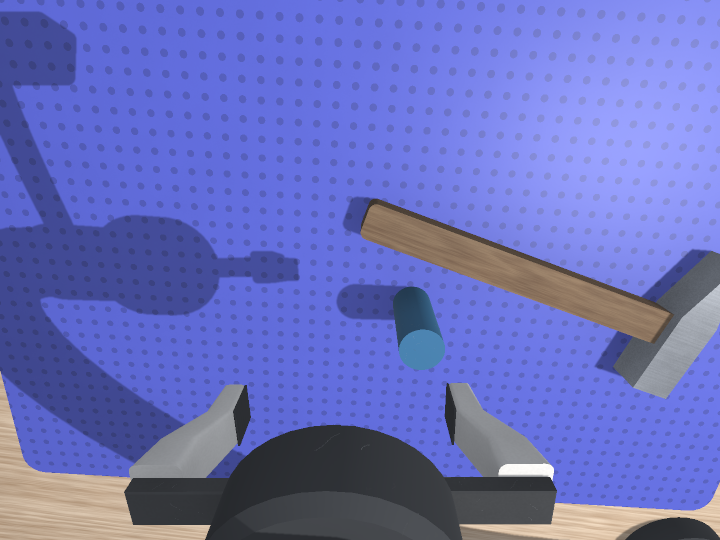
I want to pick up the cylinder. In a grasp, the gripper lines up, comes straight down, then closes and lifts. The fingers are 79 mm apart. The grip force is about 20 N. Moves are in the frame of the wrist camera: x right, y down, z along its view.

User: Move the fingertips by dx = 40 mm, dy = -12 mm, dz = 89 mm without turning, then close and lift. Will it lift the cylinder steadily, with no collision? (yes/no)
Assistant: yes

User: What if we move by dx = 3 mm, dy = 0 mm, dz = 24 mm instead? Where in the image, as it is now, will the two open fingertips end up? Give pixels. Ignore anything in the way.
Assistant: (269, 385) and (442, 383)

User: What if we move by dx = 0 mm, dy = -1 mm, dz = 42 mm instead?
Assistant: (270, 373) and (428, 371)

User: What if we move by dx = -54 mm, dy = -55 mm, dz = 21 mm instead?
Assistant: (140, 264) and (315, 262)

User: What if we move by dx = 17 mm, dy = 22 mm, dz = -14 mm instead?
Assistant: (283, 471) and (498, 470)

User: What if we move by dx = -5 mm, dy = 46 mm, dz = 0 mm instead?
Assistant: (235, 515) and (431, 515)

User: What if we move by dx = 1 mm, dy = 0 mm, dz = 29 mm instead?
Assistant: (266, 382) and (435, 381)

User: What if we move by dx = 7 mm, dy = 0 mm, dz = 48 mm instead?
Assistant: (287, 373) and (441, 371)
